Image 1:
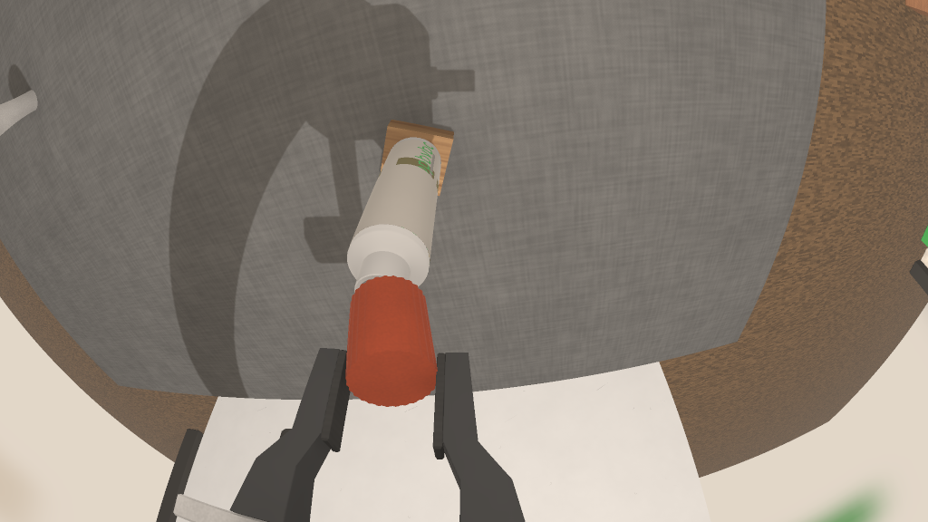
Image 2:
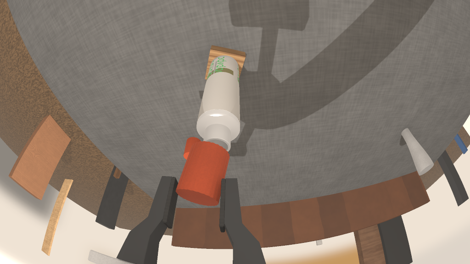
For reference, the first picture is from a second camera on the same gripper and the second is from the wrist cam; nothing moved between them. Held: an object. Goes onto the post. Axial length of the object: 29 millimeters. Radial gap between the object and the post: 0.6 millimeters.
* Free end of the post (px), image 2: [216, 147]
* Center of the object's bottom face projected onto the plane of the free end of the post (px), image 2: [211, 146]
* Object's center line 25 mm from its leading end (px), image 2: [198, 191]
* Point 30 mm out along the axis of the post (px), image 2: [213, 192]
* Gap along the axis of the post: 4.7 mm
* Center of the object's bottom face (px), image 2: [210, 153]
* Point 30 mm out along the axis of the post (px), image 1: [362, 374]
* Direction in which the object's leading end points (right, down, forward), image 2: [0.18, -0.77, 0.62]
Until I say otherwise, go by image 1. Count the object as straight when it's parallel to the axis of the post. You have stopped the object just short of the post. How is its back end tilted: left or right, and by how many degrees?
Right, 9°
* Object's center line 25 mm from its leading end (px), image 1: [391, 369]
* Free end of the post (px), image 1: [380, 294]
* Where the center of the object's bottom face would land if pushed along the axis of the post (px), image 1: [390, 295]
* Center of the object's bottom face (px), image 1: [388, 306]
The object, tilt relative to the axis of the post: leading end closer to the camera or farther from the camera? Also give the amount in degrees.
Farther, 7°
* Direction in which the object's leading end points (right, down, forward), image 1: [-0.18, -0.56, 0.81]
